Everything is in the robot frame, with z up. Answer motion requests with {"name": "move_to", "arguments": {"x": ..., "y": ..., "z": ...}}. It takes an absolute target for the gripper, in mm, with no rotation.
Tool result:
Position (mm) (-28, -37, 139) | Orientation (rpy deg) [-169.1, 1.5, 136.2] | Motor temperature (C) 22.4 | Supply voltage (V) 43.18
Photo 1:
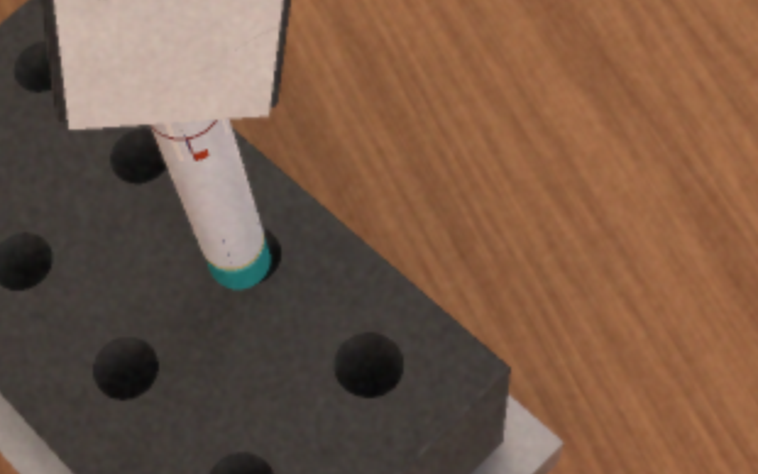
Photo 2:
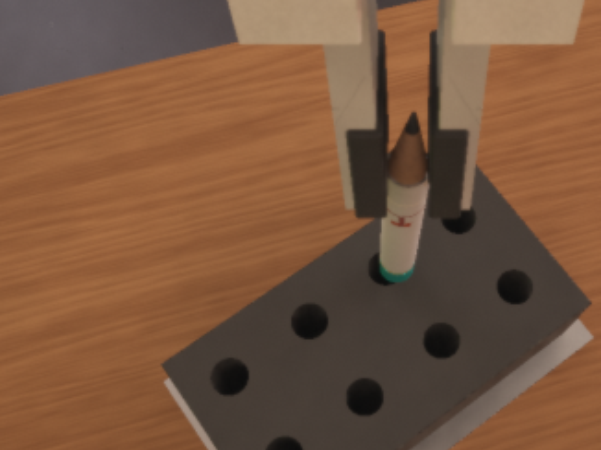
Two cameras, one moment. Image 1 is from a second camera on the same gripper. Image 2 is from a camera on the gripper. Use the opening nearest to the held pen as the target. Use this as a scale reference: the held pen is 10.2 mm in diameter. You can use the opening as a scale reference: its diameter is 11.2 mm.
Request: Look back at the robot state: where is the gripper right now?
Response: (-28, -37, 139)
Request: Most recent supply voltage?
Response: 43.18 V
